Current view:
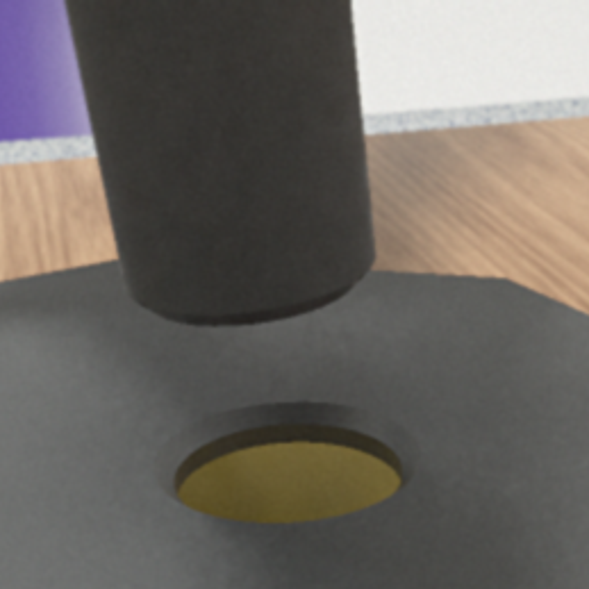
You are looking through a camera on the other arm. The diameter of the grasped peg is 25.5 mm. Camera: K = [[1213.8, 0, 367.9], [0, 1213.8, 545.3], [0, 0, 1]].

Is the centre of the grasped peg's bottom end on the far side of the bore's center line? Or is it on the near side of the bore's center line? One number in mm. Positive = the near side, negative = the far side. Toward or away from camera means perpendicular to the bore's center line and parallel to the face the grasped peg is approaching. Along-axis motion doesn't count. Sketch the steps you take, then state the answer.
Tip at [253, 286], bore at [287, 456]
Gap along the axis ≈ 20.3 mm
Pushed straight in, it lands at [266, 464]
Its miss has a component of 6.3 px to the near side
Scale that way ≈ 4.06 px/mm
Offset = 6.3 / 4.06 = 1.6 mm
=> 1.6

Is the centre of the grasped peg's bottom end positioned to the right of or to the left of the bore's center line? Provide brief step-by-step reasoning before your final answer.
Tip at [253, 286], bore at [287, 456]
Gap along the axis ≈ 20.3 mm
Pushed straight in, it lands at [266, 464]
Its miss has a component of 21.6 px left
Scale that way ≈ 9.02 px/mm
Offset = 21.6 / 9.02 = 2.4 mm
=> left

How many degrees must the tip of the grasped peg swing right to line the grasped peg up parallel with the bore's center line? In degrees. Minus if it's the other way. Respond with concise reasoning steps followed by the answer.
Tip at [253, 286]
20 mm back along its center line: [222, 80]
If it were straight, that would be at [238, 79]
The difference has a component of 15.9 px left
At about 10.76 px/mm, that's 15.9 / 10.76 = 1.5 mm
Its upper end leans asin(1.5 / 20) = 4° that way, so its tip points right
=> -4
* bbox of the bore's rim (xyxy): [172, 408, 402, 513]
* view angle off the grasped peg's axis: 71°
